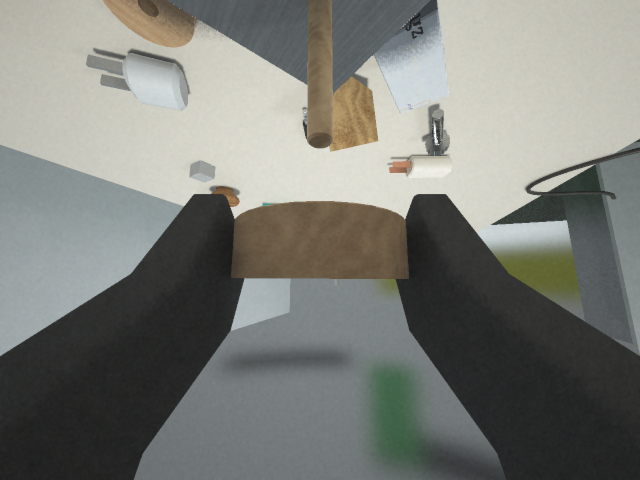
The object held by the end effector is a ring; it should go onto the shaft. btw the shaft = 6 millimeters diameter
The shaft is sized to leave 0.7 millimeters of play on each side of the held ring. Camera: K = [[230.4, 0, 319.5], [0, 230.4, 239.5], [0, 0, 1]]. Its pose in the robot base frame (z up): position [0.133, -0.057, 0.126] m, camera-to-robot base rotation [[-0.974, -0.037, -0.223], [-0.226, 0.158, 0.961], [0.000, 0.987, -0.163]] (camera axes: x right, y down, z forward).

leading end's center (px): [320, 226]
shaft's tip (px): [320, 142]
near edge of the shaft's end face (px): [320, 135]
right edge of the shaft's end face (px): [331, 142]
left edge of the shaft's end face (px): [309, 142]
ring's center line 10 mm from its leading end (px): [319, 273]
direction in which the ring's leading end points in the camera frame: [0.00, -0.99, 0.16]
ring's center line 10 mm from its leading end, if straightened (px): [320, 273]
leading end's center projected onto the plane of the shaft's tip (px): [320, 143]
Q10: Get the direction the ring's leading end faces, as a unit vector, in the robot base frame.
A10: [0.00, 0.00, -1.00]
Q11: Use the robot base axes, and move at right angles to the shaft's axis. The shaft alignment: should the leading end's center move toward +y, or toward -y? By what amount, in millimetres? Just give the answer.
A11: 0 mm
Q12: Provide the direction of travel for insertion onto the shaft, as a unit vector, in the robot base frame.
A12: [0.00, 0.00, -1.00]
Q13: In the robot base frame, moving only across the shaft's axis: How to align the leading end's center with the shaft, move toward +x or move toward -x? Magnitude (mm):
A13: 0 mm
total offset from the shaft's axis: 0 mm
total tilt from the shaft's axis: 0 degrees
